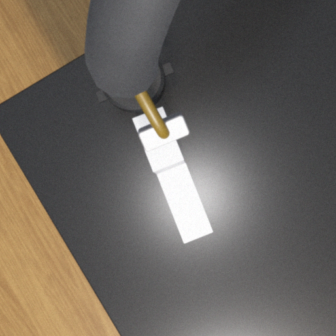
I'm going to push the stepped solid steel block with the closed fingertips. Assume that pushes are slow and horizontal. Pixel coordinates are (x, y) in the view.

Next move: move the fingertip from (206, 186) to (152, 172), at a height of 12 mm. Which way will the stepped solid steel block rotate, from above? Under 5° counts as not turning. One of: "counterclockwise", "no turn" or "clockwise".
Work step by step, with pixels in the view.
In the view, it goes mostly left.
The center of mass is at (165, 156).
The push's line passes below the center of mass.
Pushing left, below the center of mass, turns it clockwise.
Answer: clockwise
